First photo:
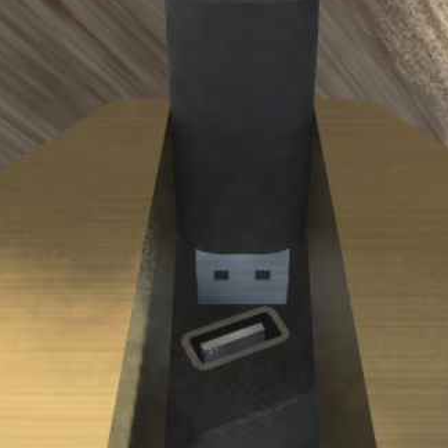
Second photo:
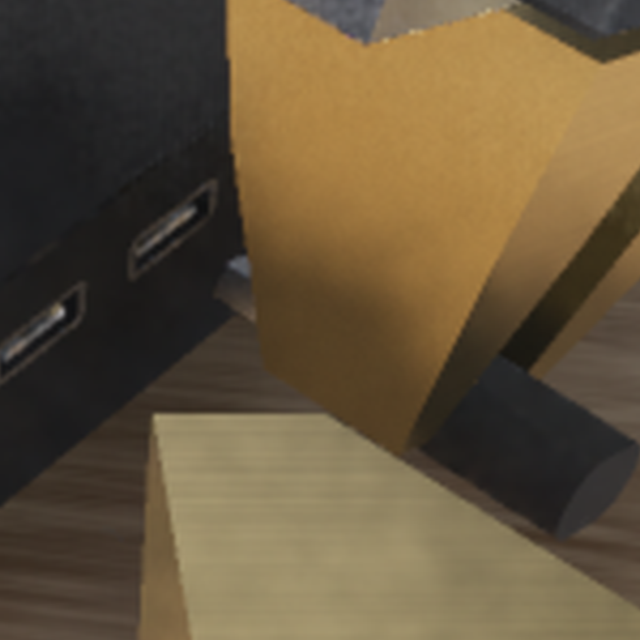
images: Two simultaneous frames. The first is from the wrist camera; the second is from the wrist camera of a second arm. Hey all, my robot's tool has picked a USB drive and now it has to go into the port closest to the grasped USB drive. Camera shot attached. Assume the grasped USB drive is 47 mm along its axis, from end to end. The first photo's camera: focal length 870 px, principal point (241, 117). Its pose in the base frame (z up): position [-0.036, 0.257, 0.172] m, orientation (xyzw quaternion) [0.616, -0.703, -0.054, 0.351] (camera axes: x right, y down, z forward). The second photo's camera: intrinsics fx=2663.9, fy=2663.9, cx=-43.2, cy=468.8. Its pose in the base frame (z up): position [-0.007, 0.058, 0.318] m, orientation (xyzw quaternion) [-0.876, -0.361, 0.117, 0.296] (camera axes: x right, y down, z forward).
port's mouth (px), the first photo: (235, 337)
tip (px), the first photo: (241, 292)
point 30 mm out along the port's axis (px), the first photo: (236, 170)
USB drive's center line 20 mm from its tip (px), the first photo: (241, 178)
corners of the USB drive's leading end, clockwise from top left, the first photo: (197, 279), (286, 279), (287, 305), (196, 305)
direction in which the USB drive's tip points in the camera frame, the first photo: [0.00, 0.80, 0.60]
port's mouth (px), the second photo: (172, 229)
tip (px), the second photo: (248, 267)
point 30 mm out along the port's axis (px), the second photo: (378, 374)
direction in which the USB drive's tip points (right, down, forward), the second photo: [-0.73, -0.53, 0.44]
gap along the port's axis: 11.0 mm
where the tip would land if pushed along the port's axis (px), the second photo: (174, 215)
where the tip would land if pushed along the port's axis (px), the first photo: (241, 348)
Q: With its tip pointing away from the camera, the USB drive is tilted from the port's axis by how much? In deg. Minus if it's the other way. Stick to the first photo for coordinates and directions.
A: 2
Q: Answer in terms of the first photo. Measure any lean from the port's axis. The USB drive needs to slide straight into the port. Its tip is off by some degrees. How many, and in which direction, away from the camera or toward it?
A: 2 degrees, away from the camera.
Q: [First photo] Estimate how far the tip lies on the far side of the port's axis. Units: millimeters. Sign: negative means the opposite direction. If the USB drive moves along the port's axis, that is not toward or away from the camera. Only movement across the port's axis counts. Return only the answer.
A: -2.0
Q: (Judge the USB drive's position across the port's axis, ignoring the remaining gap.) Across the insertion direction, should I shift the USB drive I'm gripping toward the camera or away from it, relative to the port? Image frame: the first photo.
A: I should shift it away from the camera.
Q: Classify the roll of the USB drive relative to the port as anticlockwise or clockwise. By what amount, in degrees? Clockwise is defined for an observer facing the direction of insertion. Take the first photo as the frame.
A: 25° clockwise
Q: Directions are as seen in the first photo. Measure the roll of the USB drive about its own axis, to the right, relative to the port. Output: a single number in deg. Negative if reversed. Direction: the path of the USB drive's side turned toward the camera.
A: -25
